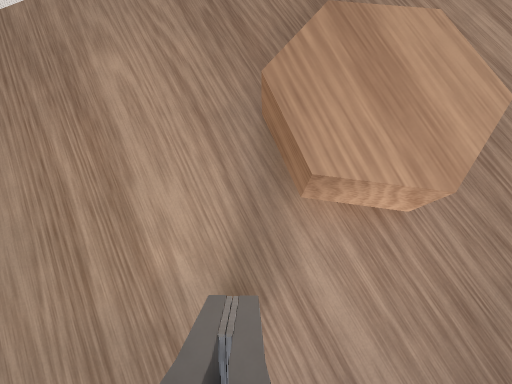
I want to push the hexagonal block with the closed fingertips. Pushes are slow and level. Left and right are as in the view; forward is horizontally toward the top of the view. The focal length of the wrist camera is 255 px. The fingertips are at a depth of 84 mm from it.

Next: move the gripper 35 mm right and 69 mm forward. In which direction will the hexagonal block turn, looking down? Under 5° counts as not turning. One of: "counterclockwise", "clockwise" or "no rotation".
clockwise

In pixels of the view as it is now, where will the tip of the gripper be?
(324, 133)

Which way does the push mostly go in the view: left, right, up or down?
up

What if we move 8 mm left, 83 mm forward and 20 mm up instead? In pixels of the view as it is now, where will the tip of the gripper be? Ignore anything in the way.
(211, 69)
